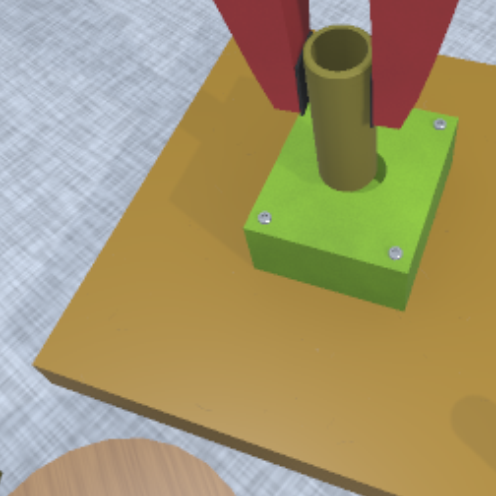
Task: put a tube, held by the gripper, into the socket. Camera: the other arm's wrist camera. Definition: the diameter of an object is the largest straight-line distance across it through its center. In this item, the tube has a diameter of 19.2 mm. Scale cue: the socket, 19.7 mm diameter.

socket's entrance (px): (357, 169)
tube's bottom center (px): (347, 167)
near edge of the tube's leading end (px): (348, 191)
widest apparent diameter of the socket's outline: 58 px
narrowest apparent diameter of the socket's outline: 46 px
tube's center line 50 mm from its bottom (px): (340, 61)
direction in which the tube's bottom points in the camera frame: [0.08, 0.50, 0.86]
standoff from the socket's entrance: 8.0 mm
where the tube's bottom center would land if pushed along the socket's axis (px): (348, 181)
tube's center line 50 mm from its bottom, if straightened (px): (342, 51)
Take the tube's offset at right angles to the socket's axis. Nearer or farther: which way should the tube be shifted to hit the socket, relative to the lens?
Farther
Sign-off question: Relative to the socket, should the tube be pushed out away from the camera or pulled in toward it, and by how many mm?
Out away from the camera, 5.0 mm
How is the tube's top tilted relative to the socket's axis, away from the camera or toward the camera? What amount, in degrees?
toward, 4°
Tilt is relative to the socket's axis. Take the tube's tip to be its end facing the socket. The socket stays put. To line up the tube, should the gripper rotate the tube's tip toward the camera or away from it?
Rotate the tip 4° toward the camera.
